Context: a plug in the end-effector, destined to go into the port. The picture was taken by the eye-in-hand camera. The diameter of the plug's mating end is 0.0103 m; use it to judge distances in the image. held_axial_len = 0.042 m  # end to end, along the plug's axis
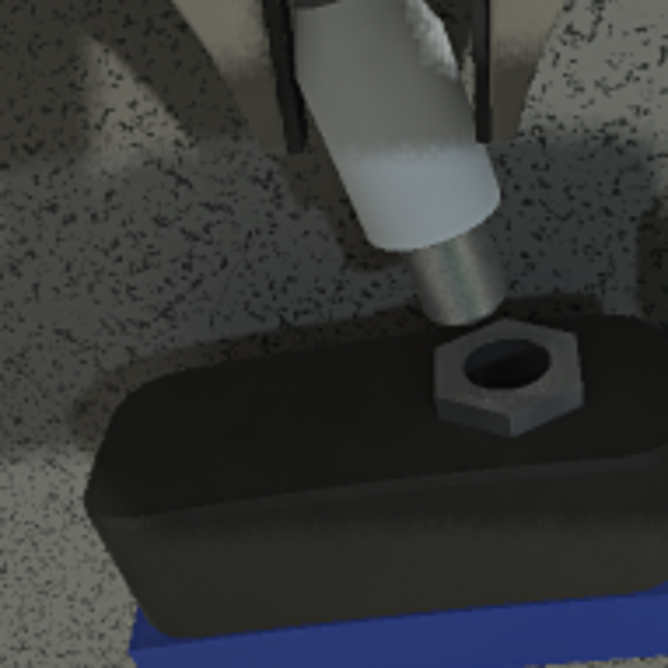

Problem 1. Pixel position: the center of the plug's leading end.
(469, 307)
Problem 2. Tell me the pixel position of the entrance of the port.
(506, 363)
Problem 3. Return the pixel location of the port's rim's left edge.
(462, 370)
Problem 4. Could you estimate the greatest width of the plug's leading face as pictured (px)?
60
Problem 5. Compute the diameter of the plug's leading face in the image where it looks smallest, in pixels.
31
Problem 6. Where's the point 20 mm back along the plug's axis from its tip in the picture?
(415, 167)
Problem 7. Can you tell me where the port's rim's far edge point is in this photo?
(502, 339)
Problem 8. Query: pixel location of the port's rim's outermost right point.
(550, 358)
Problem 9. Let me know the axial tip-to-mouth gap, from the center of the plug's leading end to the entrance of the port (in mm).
9
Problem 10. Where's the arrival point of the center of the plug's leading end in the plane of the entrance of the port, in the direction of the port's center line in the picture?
(479, 367)
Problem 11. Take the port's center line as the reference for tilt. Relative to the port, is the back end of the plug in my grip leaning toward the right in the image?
No
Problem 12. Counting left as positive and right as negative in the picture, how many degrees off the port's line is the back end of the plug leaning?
9°
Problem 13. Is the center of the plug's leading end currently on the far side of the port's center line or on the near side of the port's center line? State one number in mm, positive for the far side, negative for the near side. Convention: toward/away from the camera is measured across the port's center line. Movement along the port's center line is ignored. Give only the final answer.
0
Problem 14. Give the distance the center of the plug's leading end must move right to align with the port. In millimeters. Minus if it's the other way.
3
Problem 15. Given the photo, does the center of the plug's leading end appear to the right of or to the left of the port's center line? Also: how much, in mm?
3 mm left
